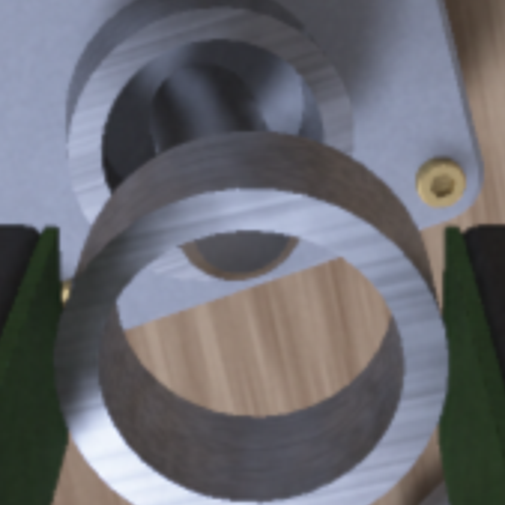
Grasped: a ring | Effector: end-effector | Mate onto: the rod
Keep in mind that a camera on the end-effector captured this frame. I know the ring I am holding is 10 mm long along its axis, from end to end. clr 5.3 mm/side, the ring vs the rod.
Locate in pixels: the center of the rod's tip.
[243, 227]
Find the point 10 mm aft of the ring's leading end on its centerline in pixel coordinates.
[251, 367]
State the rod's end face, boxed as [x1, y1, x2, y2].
[193, 180, 292, 273]
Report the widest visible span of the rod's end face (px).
101
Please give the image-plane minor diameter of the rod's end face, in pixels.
91
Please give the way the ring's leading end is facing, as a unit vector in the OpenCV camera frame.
[0.00, -0.25, 0.97]
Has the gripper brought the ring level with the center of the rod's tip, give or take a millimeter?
No
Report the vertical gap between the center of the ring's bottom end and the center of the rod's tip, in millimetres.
6.9
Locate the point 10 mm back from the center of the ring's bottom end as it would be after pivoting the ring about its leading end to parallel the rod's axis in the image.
[277, 361]
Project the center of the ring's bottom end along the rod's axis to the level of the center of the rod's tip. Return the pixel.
[241, 255]
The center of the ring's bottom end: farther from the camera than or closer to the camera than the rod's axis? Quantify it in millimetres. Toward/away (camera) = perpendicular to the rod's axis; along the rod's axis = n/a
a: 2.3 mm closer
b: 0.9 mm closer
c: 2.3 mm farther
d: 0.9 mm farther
c
